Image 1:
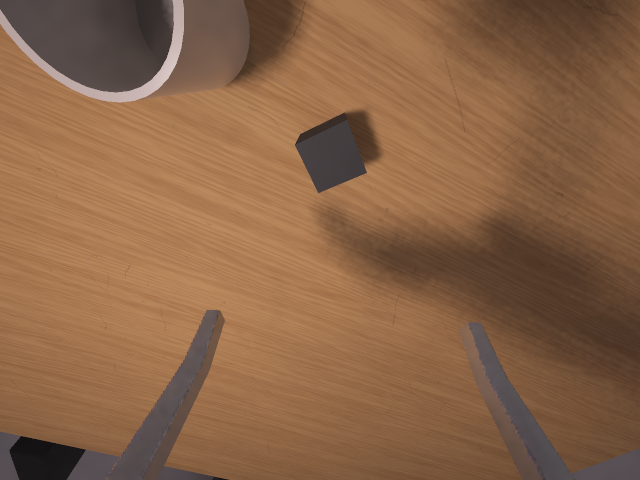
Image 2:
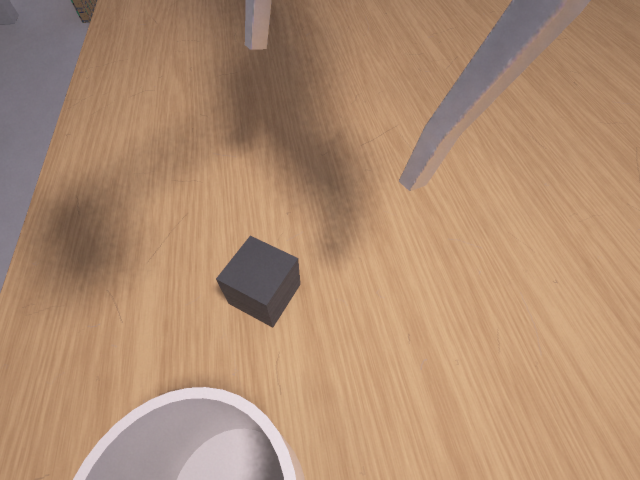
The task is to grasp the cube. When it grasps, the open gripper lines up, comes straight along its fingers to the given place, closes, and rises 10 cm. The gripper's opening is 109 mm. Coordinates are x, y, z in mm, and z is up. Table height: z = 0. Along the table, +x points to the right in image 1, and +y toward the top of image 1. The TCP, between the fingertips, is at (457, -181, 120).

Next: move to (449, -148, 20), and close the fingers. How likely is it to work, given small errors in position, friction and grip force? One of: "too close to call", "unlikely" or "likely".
unlikely

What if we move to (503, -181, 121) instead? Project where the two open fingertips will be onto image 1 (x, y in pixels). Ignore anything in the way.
(324, 320) and (570, 332)

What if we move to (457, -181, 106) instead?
(232, 294) and (450, 304)
